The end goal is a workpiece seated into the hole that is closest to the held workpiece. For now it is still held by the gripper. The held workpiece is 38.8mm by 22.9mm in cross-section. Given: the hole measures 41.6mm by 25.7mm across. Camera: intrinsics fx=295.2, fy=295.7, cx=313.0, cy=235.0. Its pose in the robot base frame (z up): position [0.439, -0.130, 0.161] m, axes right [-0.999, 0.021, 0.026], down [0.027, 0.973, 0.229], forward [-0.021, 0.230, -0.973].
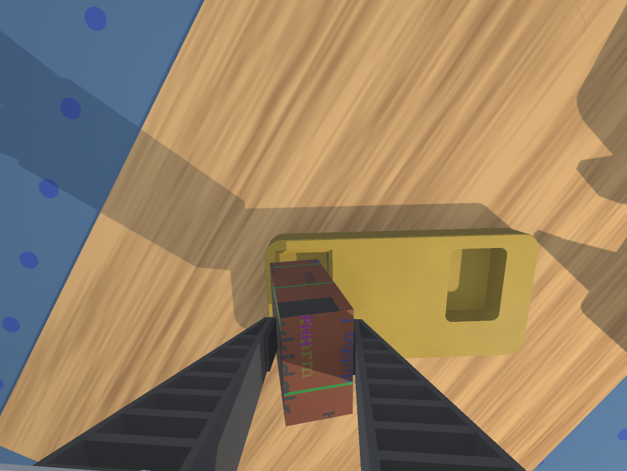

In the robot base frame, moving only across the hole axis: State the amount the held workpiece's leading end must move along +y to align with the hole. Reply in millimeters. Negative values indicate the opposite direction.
2
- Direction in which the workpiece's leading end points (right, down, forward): [-0.20, -0.22, 0.95]
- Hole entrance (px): (304, 291)

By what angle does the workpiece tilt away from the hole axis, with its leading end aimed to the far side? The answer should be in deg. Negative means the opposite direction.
1

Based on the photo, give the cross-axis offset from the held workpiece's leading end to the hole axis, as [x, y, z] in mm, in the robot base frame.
[-4.6, 1.7, 0.0]

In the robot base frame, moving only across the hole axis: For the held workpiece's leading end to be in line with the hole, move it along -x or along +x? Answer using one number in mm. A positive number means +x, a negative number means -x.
-5

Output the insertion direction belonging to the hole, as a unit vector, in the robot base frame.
[0.00, 0.00, -1.00]

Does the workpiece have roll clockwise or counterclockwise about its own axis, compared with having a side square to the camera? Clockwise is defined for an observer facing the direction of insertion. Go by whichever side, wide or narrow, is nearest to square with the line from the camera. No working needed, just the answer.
Clockwise
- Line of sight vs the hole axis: 24°
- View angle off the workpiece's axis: 26°
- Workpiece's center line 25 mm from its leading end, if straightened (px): (293, 325)
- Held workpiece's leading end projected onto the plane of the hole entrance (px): (296, 288)
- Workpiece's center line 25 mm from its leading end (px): (304, 324)
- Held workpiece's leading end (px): (295, 298)
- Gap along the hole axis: 12 mm

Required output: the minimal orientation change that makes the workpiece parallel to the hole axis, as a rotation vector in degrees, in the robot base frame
[0, 10, 0]
